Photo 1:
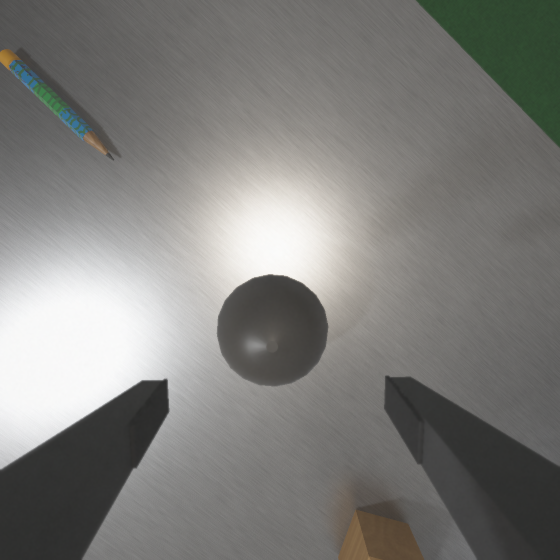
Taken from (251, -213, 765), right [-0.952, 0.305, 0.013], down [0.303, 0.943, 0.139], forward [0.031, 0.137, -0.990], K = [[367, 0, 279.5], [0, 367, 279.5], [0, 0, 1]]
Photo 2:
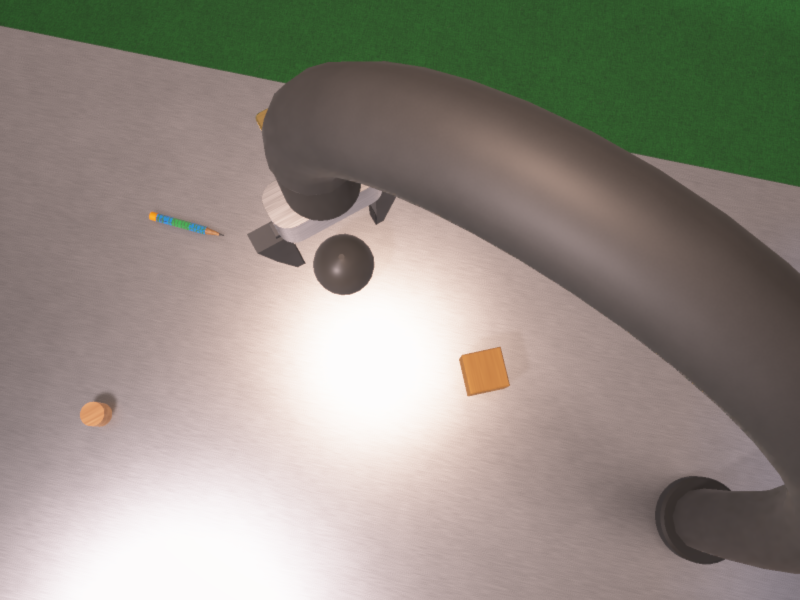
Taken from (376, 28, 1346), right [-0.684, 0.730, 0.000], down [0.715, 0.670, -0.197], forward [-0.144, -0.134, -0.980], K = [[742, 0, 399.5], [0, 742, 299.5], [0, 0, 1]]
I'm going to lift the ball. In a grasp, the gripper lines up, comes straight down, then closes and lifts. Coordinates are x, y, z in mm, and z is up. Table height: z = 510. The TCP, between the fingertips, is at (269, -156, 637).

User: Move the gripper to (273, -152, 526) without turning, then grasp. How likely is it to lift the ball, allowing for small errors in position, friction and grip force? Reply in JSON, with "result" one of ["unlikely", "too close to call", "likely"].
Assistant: {"result": "likely"}
